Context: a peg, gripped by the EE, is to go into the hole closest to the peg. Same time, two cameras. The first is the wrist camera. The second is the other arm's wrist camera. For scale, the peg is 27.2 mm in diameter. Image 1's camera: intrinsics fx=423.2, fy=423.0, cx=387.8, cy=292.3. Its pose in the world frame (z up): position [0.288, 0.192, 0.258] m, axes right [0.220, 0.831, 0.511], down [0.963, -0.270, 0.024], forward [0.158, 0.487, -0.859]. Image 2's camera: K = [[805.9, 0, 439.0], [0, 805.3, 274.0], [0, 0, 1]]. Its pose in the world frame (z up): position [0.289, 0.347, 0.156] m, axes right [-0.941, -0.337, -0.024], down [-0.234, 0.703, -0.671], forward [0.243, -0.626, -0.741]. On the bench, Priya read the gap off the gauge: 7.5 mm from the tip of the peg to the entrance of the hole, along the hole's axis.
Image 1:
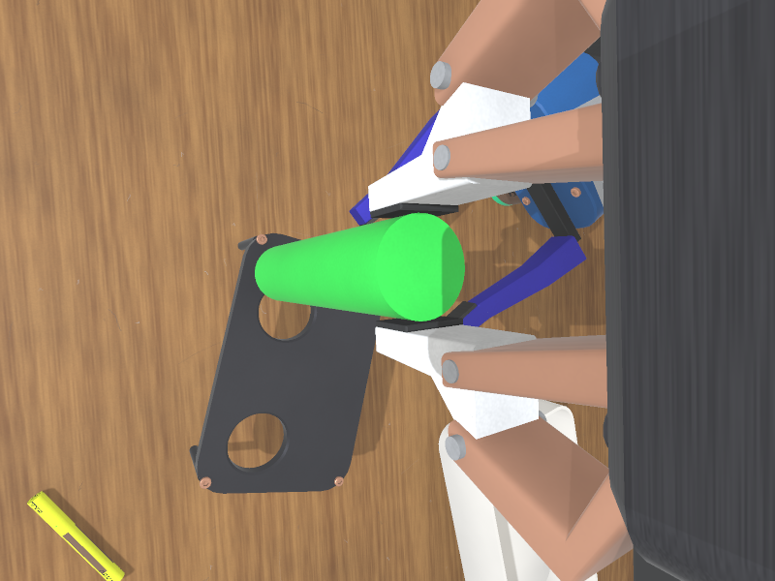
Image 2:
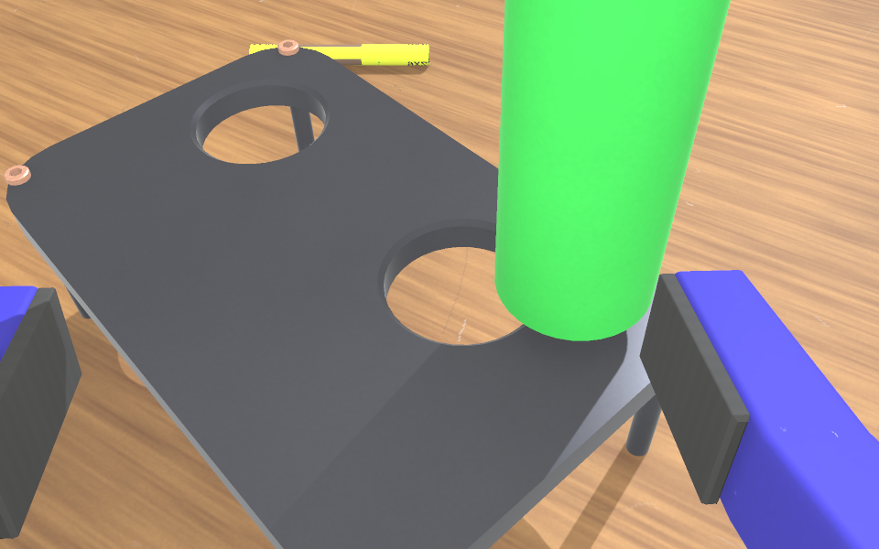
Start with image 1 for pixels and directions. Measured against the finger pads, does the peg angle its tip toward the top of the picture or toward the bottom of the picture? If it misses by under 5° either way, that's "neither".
neither
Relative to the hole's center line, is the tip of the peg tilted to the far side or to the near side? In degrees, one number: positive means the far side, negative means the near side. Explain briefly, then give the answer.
If it were straight, the peg would be seen about 17° from end-on
It's seen about 17° from end-on
Its rear end leans 17 - 17 = 0°
Answer: 0
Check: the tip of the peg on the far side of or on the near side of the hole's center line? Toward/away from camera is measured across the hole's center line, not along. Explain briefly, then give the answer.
Image 1: tip at x=282, y=273, hole at x=288, y=312
Image 2: tip at x=573, y=278, hole at x=462, y=277
Let g be the gap along the axis, d the offset away from image 1's camera, and s the offset downward in image 1
s ≈ -19.2 mm
In image 1 it looks -6.5 mm out along the axis: 0.31 g + 0.94 d + 0.13 s = -6.5
In image 2 it looks -0.2 mm out along the axis: 0.67 g - 0.58 d + 0.47 s = -0.2
Solving: g = 7.4 mm, d = -6.7 mm
Answer: Near side
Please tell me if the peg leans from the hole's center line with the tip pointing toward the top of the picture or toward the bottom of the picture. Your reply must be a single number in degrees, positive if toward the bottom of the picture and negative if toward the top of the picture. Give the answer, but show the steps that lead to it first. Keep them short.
Tip at x=282, y=273
50 mm back along its center line: x=320, y=271
If it were straight, that would be at x=320, y=271
The difference has a component of 0.3 px toward the bottom of the picture
At about 2.55 px/mm, that's 0.3 / 2.55 = 0.1 mm
Its rear end leans asin(0.1 / 50) = 0° that way
Answer: 0
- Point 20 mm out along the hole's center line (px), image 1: x=300, y=314
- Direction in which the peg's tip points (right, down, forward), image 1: [-0.51, -0.03, 0.86]
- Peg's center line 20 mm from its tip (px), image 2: x=586, y=191
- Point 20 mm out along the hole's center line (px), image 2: x=462, y=197
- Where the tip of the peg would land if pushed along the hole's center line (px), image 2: x=569, y=306
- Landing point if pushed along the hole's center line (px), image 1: x=278, y=273
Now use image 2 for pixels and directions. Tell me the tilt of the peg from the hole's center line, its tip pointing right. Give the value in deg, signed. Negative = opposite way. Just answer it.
0
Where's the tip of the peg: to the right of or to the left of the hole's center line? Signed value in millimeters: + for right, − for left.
19.7
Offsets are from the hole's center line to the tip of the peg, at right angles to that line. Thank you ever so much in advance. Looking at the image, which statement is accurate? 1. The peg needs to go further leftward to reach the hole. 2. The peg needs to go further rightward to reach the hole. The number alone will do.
1
